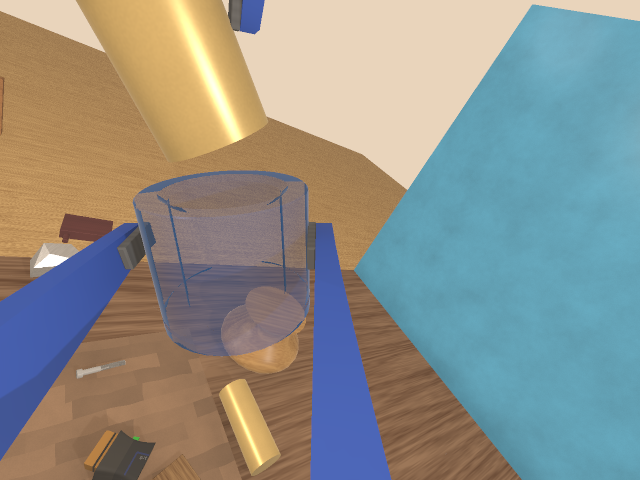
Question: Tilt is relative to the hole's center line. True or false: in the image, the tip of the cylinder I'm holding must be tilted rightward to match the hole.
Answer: False
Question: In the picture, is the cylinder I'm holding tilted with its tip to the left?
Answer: No
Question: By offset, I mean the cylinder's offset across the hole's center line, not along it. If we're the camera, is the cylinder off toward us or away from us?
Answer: away from us
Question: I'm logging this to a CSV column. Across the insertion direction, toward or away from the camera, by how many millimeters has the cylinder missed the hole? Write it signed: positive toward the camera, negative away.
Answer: -4.9
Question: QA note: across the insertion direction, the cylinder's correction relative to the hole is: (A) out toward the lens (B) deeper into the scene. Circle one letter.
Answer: A
